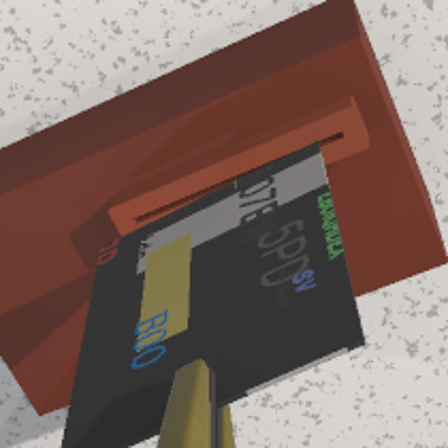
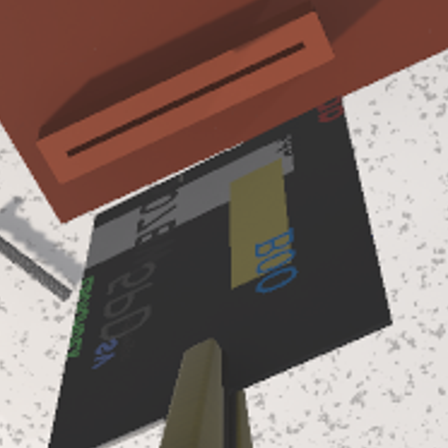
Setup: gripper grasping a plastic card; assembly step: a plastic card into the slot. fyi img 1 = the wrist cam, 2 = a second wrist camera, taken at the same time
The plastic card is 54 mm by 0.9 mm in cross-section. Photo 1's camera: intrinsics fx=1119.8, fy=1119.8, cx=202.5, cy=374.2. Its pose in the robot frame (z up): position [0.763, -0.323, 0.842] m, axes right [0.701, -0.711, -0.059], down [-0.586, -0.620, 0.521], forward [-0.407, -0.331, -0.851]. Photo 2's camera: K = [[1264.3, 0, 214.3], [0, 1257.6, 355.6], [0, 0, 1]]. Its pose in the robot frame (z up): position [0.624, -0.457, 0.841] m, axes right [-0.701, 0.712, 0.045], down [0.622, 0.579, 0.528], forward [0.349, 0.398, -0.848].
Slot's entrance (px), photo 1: (235, 179)
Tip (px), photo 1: (207, 196)
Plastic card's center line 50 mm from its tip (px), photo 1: (206, 303)
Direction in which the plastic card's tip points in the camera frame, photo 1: [0.01, -0.53, 0.85]
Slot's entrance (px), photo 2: (183, 100)
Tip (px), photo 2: (215, 157)
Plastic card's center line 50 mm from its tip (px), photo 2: (213, 278)
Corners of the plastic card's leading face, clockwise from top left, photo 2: (101, 211), (333, 97), (335, 101), (103, 214)
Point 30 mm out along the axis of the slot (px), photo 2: (187, 157)
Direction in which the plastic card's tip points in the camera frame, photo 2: [0.01, -0.53, 0.85]
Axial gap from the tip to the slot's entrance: 21.0 mm
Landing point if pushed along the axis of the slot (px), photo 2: (210, 118)
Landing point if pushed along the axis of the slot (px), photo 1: (211, 162)
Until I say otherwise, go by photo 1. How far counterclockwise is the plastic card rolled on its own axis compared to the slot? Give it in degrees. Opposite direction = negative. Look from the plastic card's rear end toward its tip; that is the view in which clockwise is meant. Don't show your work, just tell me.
3
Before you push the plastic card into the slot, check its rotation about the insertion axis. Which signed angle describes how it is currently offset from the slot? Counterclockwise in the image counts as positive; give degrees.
+3°
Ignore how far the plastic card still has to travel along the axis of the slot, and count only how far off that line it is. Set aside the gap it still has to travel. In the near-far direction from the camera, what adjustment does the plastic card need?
Move it farther from the camera.
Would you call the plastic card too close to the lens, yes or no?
Yes
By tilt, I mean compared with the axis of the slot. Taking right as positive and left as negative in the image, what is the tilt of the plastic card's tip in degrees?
-3°
